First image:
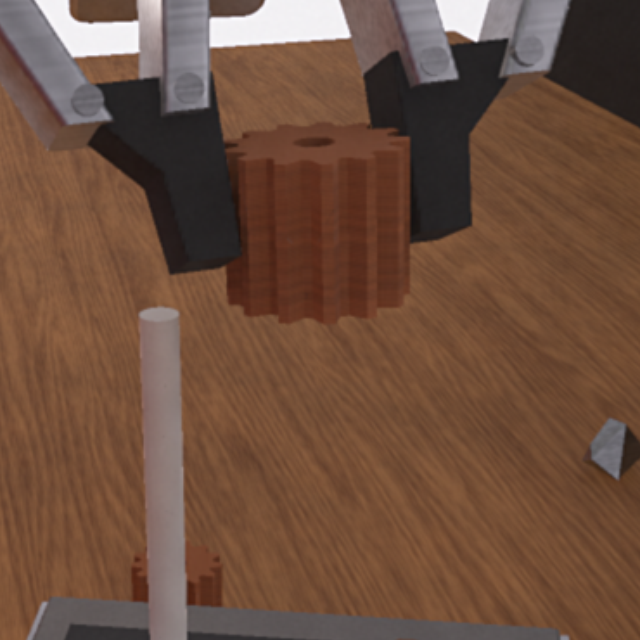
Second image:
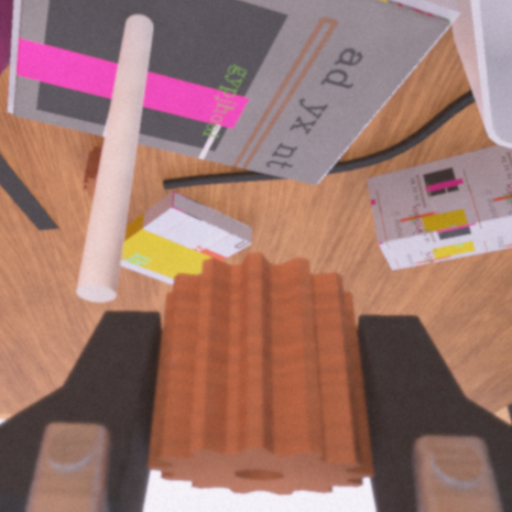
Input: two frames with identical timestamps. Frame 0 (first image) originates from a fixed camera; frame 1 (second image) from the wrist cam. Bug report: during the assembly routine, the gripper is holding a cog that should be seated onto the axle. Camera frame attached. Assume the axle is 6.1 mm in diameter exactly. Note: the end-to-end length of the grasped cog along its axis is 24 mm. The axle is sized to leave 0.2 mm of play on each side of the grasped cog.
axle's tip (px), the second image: (96, 293)
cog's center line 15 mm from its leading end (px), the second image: (258, 401)
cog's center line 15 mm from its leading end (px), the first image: (315, 200)
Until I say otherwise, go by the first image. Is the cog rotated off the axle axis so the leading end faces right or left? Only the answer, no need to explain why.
right
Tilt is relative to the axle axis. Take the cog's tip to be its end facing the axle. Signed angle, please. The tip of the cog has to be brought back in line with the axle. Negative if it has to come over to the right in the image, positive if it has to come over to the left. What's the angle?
1.6°
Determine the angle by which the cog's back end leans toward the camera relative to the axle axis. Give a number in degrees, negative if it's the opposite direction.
-1.4
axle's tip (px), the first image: (159, 314)
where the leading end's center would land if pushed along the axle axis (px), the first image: (317, 298)
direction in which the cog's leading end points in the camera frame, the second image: [0.05, -0.78, 0.62]
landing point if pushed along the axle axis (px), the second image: (258, 296)
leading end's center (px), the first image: (317, 294)
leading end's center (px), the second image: (258, 300)
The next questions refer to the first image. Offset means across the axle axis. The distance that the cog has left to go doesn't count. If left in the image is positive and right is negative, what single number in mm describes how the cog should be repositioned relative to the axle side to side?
+24.1 mm
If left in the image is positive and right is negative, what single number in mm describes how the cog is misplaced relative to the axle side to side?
-24.1 mm
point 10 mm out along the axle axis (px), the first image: (157, 251)
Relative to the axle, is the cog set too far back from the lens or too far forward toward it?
Too far back from the lens, 6.0 mm.
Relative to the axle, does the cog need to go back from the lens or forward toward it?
Forward toward the lens, 6.0 mm.
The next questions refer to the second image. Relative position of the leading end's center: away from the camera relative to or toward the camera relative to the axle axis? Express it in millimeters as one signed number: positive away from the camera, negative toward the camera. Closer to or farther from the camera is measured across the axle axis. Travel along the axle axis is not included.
-2.6
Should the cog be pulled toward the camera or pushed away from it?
pushed
